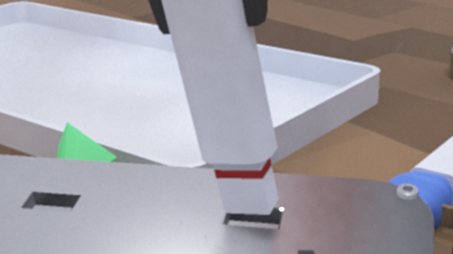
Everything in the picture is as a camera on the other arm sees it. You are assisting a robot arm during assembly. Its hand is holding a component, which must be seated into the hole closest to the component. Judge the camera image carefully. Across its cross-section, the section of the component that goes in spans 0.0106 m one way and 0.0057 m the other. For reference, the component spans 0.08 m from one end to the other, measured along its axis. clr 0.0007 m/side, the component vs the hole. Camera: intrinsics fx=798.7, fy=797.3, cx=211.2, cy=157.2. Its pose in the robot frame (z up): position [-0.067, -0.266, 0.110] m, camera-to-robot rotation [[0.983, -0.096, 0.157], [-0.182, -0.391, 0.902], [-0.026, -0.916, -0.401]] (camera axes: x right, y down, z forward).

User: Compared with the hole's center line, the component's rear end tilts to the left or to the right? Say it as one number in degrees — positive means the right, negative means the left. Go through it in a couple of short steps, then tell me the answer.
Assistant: Leading end at (251, 207)
30 mm back along its center line: (223, 80)
If it were straight, that would be at (247, 81)
The difference has a component of 25.1 px to the left
At about 5.05 px/mm, that's 25.1 / 5.05 = 5.0 mm
Its rear end leans asin(5.0 / 30) = 10° that way, so its leading end points to the right
Final answer: -10
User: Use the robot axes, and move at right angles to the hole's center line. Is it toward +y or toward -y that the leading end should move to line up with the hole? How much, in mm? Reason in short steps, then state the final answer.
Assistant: Move to the right ≈ 0.1 mm, along [0.98, -0.21, 0.02]
Move further from the camera ≈ 0.1 mm, along [0.21, 0.97, 0.12]
y: 0.1 × -0.21 + 0.1 × 0.97 = 0.1 mm
Final answer: 0.1 mm +y
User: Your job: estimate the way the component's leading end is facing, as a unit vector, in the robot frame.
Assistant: [0.20, 0.02, -0.98]
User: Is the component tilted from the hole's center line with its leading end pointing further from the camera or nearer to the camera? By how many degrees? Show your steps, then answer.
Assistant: If it were straight, the component would be seen about 56° from end-on
It's seen about 59° from end-on
Its rear end leans 59 - 56 = 3° further from the camera, so its leading end points nearer to the camera
Final answer: 3 degrees nearer
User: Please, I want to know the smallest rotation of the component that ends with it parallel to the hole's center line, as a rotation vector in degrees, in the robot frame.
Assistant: [5, 9, 1]
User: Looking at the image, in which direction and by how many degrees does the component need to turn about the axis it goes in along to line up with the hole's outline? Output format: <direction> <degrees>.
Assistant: counterclockwise 11
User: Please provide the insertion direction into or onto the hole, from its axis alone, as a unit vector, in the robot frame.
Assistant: [0.05, 0.11, -0.99]
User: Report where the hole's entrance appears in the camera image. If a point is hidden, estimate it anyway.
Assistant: (252, 216)
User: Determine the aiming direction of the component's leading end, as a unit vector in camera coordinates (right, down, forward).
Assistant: [0.21, 0.87, 0.45]
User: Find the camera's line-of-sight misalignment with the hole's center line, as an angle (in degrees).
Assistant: 55
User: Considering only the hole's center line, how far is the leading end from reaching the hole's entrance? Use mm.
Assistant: 2.5 mm
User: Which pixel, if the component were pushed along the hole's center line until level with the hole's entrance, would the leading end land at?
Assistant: (252, 216)
